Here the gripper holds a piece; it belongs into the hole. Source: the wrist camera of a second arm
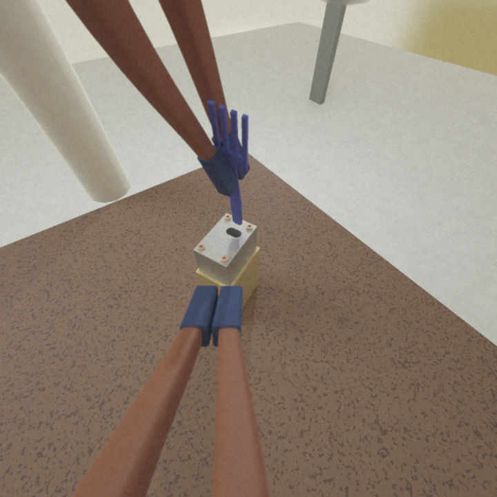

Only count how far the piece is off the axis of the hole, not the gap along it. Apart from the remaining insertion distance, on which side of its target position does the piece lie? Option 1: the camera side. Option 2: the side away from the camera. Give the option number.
2
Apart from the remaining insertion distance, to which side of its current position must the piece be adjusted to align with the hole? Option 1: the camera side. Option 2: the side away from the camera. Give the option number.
1
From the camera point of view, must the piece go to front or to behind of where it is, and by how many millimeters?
To front, 5.3 mm
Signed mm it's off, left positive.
-4.1 mm
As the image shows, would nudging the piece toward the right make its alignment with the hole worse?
Yes
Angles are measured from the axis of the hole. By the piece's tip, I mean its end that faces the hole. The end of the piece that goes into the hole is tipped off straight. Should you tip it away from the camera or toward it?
toward
